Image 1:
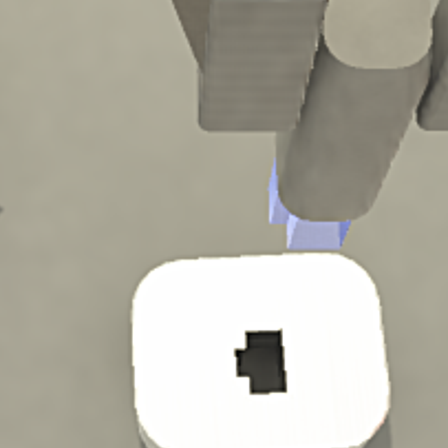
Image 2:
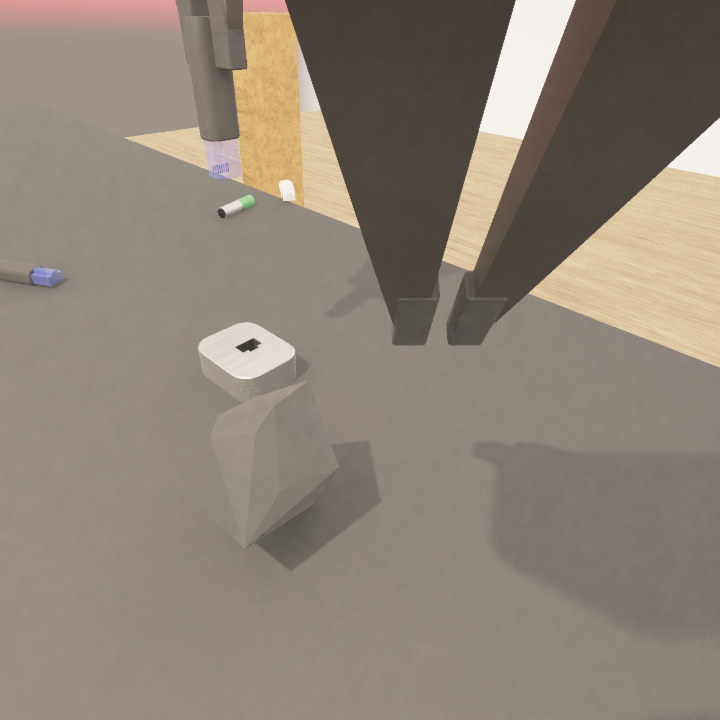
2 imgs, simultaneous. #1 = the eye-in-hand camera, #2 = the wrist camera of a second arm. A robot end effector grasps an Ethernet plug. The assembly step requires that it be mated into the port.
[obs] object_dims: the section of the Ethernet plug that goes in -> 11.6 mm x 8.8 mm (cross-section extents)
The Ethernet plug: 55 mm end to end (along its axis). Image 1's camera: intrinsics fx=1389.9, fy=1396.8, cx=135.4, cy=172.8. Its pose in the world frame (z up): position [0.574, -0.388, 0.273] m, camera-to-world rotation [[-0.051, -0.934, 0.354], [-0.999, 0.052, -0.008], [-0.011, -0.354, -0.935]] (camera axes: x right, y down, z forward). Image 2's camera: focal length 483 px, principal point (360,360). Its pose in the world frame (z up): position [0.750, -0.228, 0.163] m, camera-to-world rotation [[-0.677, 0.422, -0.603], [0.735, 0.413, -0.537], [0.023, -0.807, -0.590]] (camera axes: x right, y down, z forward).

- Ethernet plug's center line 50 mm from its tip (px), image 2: (206,33)
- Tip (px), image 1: (311,206)
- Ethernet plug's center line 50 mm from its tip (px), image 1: (368,31)
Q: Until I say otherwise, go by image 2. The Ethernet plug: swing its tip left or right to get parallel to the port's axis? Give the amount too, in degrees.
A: 0°
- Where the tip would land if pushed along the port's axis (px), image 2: (249,345)
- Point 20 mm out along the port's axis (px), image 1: (274,335)
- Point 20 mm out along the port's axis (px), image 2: (243,312)
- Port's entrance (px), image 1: (266,361)
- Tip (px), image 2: (225,175)
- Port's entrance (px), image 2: (248,345)
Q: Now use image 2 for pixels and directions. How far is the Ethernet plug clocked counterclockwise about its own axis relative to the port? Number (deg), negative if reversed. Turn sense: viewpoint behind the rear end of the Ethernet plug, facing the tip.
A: -3
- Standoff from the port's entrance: 87 mm
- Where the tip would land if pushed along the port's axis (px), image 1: (261,361)
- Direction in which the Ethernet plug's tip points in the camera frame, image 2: [-0.02, 0.81, 0.59]
